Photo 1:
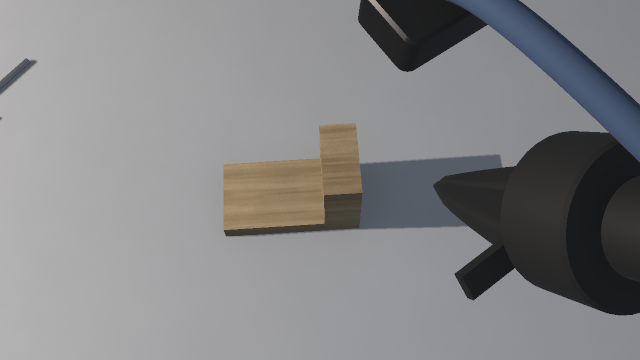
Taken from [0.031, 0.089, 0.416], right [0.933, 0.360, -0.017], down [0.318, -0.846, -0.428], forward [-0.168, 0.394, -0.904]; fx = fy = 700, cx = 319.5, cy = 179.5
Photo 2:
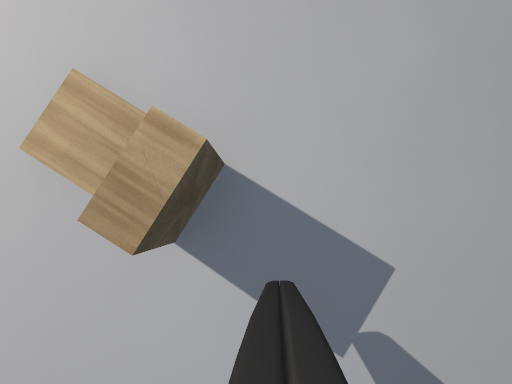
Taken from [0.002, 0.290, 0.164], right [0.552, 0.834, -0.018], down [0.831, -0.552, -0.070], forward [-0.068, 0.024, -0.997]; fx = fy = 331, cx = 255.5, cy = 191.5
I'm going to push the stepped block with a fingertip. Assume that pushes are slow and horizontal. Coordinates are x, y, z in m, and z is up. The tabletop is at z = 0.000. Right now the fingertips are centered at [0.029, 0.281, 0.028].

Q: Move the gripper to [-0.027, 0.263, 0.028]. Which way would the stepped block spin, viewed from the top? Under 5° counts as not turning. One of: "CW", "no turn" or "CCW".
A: no turn
